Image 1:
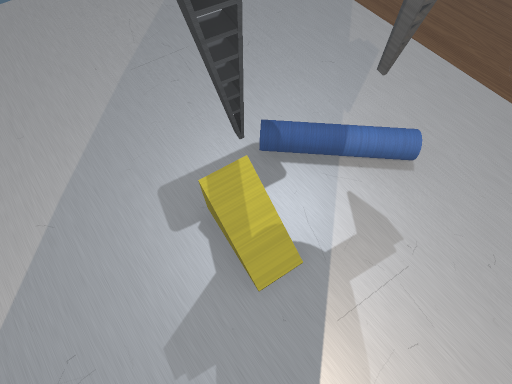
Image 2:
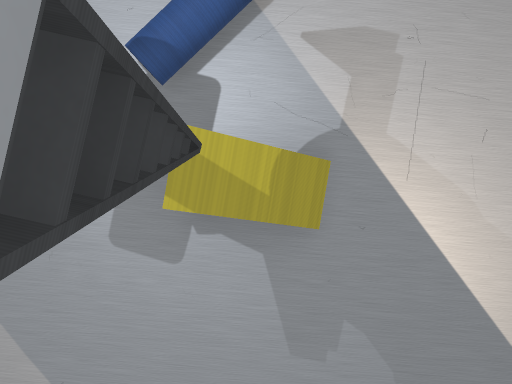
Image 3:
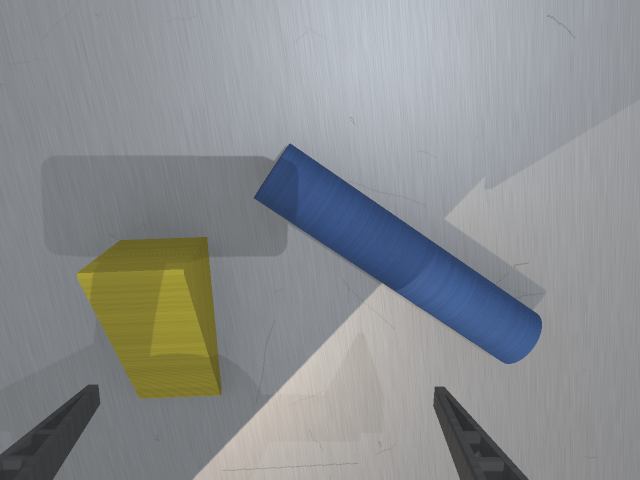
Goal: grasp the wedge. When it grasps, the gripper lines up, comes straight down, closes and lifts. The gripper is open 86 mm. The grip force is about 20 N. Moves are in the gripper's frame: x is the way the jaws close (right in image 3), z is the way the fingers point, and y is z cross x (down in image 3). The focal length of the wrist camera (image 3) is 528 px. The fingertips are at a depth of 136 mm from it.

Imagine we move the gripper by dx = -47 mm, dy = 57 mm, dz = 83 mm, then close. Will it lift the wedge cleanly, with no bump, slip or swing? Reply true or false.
false
